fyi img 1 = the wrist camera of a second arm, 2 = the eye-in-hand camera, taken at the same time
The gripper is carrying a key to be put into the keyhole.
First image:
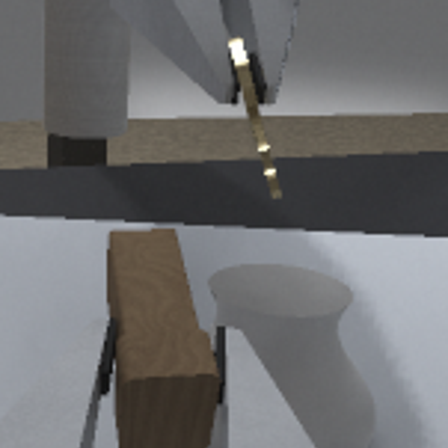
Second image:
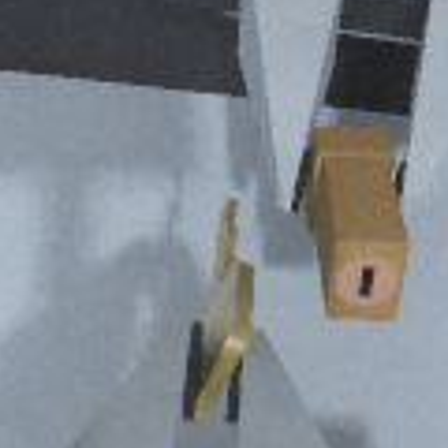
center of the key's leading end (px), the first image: (276, 194)
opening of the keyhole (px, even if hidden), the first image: (140, 264)
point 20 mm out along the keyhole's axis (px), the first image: (130, 211)
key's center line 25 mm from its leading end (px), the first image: (258, 131)
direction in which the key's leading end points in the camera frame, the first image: [0.08, 0.69, -0.72]
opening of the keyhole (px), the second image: (366, 281)
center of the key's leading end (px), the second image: (230, 202)
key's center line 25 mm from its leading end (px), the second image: (223, 276)
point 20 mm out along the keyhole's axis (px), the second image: (378, 343)
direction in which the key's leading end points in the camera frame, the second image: [0.05, -0.62, 0.79]
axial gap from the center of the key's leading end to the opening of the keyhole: 1 mm
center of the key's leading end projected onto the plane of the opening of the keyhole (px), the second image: (230, 201)
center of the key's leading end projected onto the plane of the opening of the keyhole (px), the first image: (276, 195)

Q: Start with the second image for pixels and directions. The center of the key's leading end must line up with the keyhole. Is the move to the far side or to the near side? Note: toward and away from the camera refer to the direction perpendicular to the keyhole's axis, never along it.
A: far side

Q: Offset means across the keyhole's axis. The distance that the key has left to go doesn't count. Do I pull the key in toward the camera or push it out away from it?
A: Push it out away from the camera, 23 mm.

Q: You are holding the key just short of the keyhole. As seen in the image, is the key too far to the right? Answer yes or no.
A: No

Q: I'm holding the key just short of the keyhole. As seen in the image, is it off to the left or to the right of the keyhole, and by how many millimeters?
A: To the left, 25 mm

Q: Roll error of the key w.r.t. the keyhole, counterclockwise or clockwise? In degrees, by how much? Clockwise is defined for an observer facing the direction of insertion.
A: Unclear from this view: probably between 35° clockwise and 6° clockwise. A closer look or another angle would help.

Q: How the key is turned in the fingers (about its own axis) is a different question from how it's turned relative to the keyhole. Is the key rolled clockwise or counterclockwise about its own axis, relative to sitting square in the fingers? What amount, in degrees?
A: Unclear from this view: somewhere between 27° clockwise and 3° counterclockwise. I'd look again from closer, or from another side.

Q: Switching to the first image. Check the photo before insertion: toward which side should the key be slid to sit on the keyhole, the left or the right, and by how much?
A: The left, 33 mm

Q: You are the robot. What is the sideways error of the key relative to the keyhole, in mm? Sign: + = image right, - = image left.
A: +33 mm
